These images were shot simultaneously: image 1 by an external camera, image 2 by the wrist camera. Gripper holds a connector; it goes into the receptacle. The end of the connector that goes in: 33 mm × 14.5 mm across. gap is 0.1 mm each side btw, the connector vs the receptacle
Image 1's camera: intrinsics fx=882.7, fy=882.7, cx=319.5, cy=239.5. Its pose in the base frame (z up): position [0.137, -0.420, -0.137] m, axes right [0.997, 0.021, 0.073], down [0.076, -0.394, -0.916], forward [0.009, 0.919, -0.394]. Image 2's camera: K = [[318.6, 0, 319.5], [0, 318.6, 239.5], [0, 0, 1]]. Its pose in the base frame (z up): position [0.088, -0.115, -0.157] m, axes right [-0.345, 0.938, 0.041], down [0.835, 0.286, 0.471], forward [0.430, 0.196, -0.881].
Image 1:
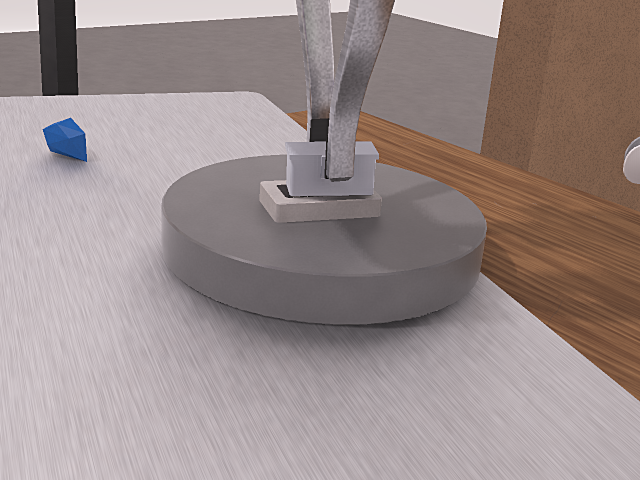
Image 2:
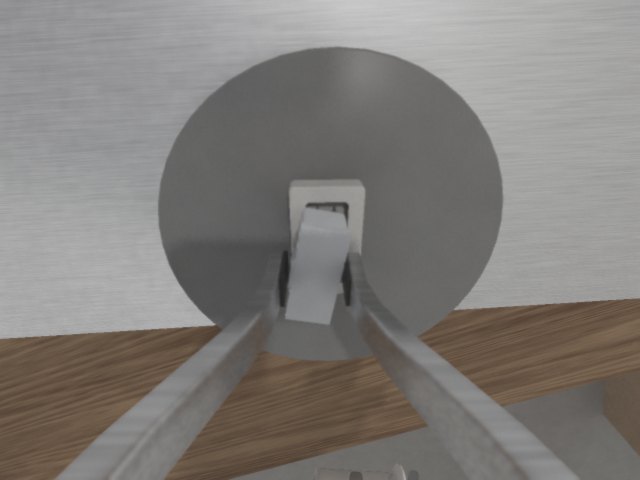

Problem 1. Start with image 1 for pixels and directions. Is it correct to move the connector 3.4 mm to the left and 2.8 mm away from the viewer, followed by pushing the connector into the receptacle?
No. Turn the connector 10° anticlockwise, as seen from its tail end. Then make that move, and guide it straight in.

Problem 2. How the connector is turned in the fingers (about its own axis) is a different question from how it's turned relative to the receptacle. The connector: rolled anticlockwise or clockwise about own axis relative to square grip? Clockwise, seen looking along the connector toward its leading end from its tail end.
clockwise
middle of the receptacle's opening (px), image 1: (320, 189)
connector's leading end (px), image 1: (329, 189)
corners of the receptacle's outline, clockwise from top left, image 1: (275, 184), (353, 181), (366, 194), (286, 198)
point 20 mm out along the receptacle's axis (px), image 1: (324, 141)
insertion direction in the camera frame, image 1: [-0.07, 0.92, 0.39]
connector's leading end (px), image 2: (316, 252)
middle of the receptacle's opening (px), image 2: (326, 245)
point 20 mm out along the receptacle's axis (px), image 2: (330, 277)
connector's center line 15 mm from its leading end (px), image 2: (316, 275)
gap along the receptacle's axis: 1.5 mm
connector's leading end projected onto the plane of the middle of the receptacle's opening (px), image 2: (316, 250)
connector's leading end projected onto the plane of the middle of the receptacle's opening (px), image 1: (329, 192)
